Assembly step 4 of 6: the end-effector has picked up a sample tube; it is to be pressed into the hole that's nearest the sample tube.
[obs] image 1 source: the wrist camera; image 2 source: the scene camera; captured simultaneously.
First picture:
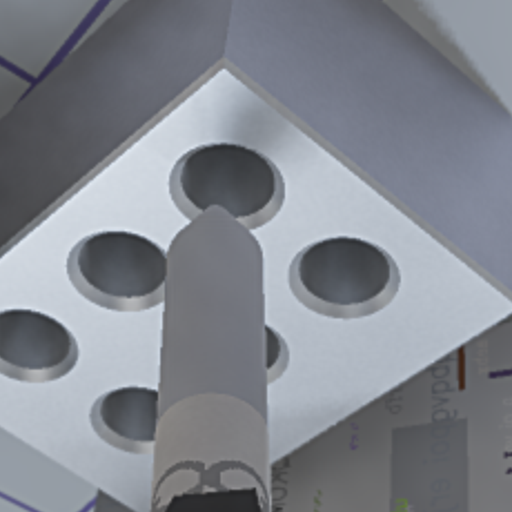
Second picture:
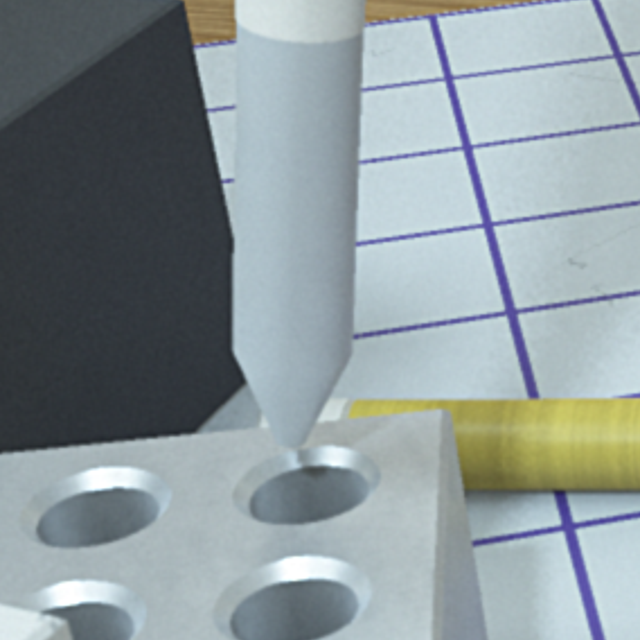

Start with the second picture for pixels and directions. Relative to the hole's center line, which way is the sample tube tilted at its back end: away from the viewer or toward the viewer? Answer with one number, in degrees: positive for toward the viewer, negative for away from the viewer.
-1
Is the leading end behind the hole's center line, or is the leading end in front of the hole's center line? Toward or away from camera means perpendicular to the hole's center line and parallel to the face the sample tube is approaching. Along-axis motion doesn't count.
behind
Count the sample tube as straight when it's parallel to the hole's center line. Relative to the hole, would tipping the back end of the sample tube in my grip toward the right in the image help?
No
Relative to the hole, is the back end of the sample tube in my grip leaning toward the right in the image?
Yes
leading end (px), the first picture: (215, 215)
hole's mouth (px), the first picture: (226, 188)
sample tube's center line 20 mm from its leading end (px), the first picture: (214, 311)
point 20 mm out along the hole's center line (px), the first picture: (210, 304)
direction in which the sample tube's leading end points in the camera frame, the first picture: [0.00, -0.57, 0.82]
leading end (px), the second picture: (291, 441)
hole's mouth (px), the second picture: (306, 485)
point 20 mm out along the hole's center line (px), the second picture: (269, 301)
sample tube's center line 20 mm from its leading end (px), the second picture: (295, 248)
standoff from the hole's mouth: 4.7 mm
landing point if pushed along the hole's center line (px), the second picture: (299, 482)
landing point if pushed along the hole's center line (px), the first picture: (219, 189)
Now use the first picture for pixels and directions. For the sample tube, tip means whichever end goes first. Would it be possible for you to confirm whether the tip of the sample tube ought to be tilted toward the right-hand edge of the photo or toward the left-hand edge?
It ought to be tilted toward the right-hand edge.
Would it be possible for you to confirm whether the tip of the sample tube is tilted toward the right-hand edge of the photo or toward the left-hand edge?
It is tilted toward the left-hand edge.
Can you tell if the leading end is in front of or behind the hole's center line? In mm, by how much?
0.3 mm behind
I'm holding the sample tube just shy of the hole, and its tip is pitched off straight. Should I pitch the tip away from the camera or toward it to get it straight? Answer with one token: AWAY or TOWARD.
TOWARD
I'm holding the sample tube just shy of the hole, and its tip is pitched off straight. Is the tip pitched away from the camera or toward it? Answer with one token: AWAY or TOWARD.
AWAY
